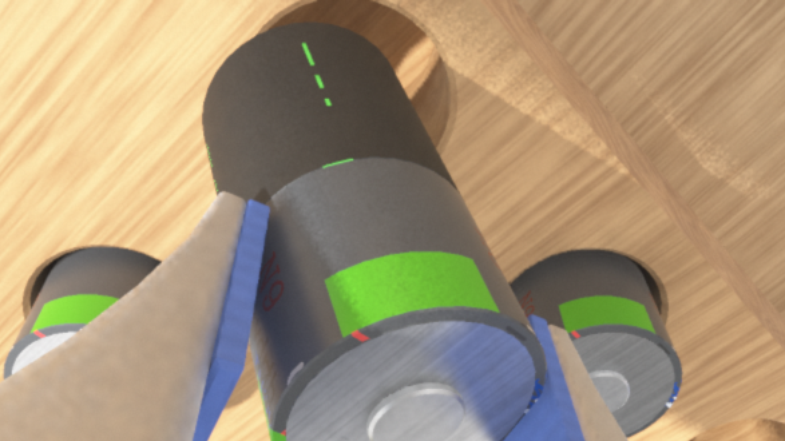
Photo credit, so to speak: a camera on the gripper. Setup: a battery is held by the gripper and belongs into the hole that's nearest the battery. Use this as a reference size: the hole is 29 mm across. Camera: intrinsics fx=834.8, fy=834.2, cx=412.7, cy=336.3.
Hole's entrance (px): (347, 105)
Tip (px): (304, 117)
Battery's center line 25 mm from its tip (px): (349, 239)
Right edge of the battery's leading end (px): (399, 116)
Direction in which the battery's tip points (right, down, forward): [-0.28, -0.71, 0.65]
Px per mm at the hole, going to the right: 7.2
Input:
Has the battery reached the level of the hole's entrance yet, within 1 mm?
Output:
No
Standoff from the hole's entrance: 9 mm
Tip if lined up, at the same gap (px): (346, 135)
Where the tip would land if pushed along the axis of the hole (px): (308, 88)
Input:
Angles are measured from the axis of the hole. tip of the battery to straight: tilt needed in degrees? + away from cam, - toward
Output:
+6°
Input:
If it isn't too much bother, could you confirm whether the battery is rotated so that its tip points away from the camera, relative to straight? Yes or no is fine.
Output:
No
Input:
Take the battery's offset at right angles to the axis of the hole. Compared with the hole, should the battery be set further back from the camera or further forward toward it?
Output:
Further back
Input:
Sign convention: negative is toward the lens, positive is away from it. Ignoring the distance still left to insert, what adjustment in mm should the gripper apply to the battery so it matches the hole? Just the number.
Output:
2
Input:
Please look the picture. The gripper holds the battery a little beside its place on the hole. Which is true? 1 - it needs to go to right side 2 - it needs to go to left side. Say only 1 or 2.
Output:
1
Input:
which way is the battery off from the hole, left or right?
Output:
left
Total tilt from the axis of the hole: 16°
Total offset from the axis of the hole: 6 mm
